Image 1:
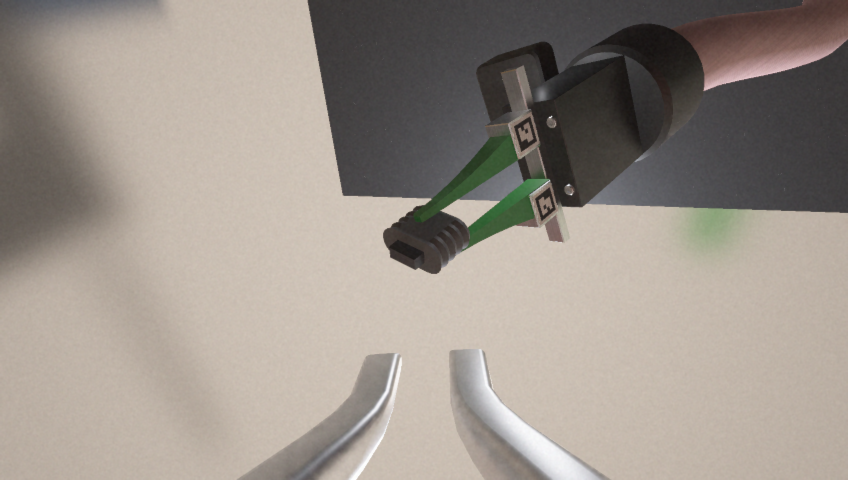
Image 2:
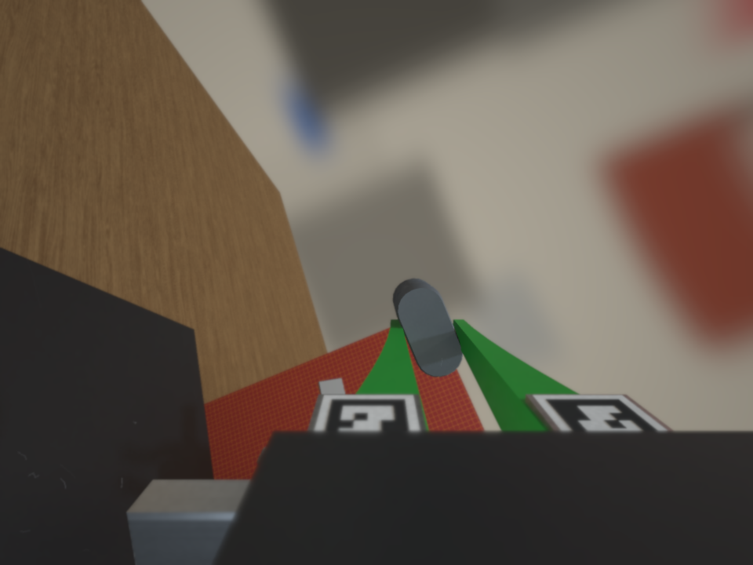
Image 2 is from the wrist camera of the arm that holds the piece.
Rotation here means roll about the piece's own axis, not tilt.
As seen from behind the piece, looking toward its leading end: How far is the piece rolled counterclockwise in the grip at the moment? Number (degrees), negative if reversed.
23
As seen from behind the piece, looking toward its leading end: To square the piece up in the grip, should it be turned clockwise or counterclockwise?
clockwise
